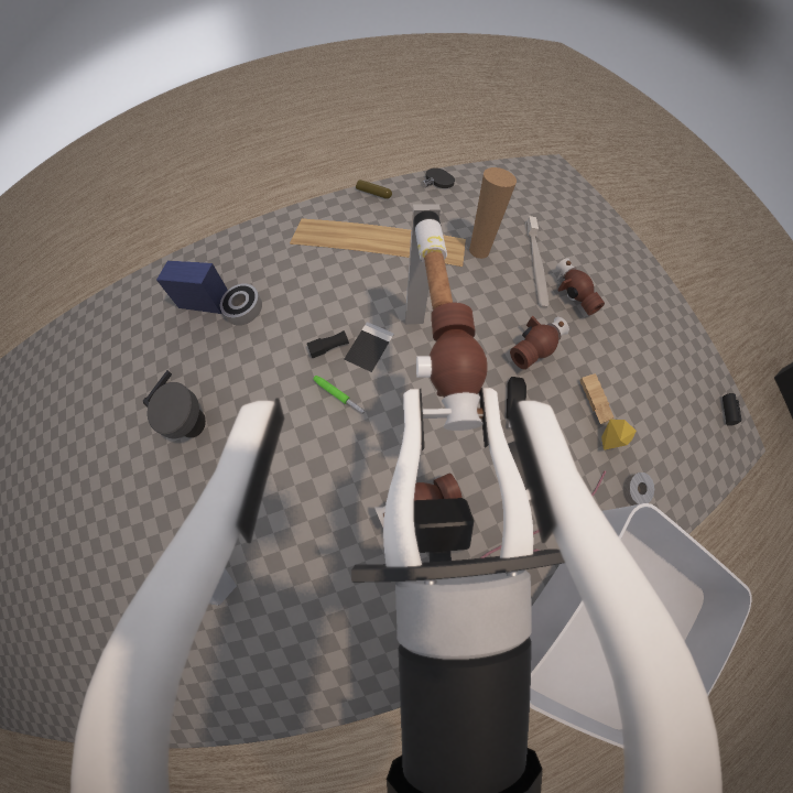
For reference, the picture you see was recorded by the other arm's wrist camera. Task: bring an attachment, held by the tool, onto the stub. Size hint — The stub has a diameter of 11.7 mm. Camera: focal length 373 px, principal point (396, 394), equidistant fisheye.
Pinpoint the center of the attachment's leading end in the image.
(451, 313)
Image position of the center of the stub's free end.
(443, 308)
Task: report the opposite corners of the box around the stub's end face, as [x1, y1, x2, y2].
[434, 304, 451, 313]
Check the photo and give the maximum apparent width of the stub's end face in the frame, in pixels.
17 px
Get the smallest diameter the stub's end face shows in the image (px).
9 px
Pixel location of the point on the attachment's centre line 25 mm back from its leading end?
(456, 355)
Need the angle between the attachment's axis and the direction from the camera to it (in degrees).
58°
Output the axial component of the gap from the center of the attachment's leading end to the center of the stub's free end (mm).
4 mm
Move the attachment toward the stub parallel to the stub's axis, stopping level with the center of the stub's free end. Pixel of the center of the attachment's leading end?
(450, 307)
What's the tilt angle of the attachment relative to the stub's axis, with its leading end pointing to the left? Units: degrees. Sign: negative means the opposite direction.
-3
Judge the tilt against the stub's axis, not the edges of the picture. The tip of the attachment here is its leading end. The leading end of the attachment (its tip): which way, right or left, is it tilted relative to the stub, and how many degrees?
Right, 3°
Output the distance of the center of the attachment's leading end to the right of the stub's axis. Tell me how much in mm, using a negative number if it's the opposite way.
4
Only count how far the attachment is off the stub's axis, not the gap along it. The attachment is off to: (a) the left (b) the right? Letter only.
b
